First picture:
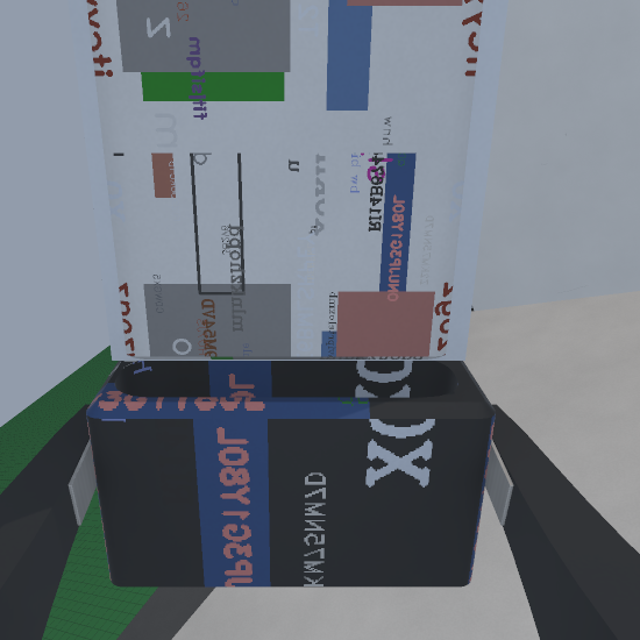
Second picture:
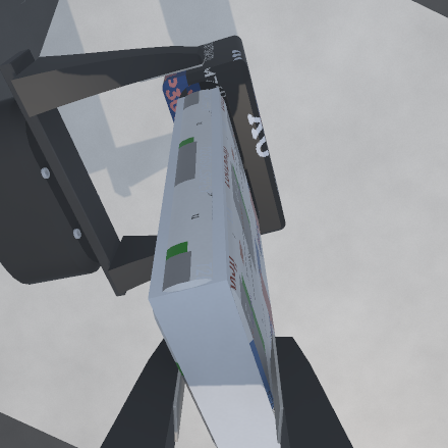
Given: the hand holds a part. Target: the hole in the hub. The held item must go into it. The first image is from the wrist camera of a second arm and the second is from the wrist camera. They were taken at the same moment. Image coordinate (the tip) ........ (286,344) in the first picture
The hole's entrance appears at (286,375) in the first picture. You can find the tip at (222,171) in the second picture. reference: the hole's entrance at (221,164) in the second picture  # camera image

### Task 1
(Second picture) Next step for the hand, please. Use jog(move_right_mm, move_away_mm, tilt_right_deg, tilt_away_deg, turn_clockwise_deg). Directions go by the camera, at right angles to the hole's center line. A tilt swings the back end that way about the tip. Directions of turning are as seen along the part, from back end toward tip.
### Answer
jog(0.0, 0.0, 0, 0, 0)
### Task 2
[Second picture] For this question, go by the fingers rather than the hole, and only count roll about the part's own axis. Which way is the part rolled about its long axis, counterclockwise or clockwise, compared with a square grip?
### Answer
counterclockwise
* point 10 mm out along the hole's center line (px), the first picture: (286,333)
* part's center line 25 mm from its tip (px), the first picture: (286,228)
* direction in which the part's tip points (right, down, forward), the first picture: [0.00, 0.92, 0.38]
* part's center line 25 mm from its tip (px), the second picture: (223,198)
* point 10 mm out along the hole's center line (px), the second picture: (222,174)
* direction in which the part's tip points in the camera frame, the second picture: [-0.03, -0.60, 0.80]
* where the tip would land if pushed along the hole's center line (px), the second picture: (221,164)
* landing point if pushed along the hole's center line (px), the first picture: (286,375)
